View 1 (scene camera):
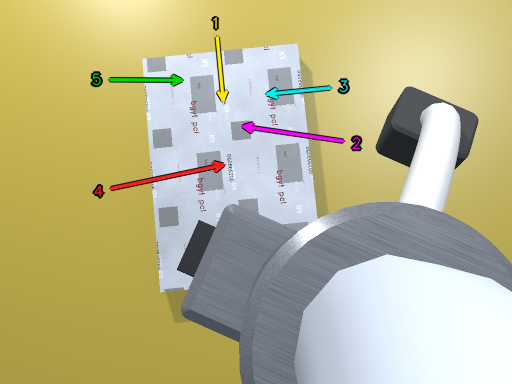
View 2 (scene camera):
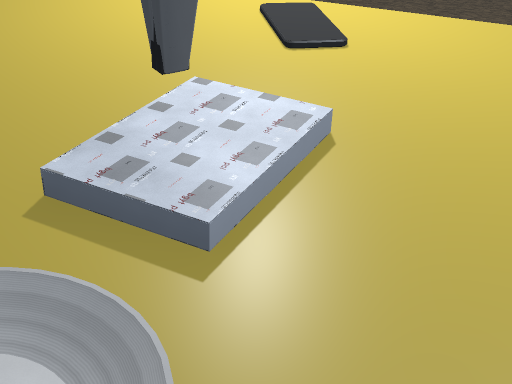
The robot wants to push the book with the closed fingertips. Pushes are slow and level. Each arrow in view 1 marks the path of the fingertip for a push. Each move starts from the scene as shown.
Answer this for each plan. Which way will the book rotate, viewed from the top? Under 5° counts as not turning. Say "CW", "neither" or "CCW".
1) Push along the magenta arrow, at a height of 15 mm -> CCW
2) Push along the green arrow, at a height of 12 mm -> CW
